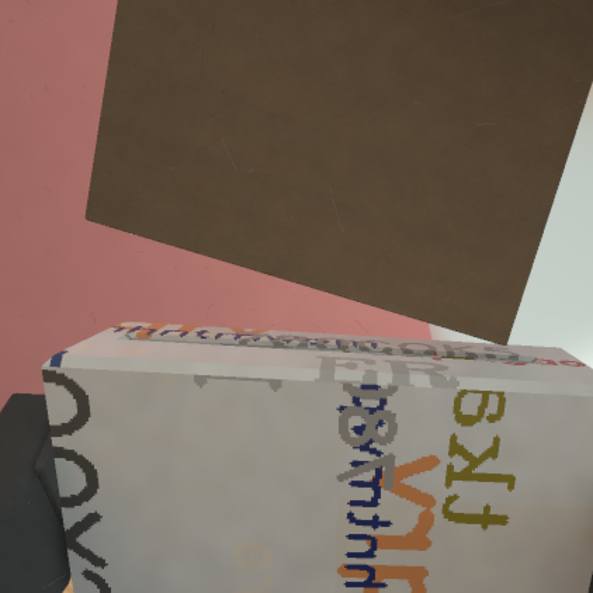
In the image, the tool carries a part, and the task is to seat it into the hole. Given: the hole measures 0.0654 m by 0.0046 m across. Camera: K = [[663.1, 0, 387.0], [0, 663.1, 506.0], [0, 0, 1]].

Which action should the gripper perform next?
Tilt the part's tail end 13° left and 7° closer to the camera, pivoting on its leading end. Roll it 5° clockwise, as seen from its tail end. Move the part 4.2 mm right and 2.2 mm farther from the camera. Then slide it straight in.
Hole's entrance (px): [335, 348]
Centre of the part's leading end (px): [310, 287]
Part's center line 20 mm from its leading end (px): [344, 146]
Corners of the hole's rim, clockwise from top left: [122, 338], [131, 333], [532, 357], [539, 362]
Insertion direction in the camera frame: [-0.07, 0.91, 0.40]
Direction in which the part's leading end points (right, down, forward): [-0.28, 0.93, 0.26]
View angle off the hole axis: 79°
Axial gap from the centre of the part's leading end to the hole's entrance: 9.3 mm
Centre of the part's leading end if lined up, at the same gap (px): [338, 287]
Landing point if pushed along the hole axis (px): [309, 349]
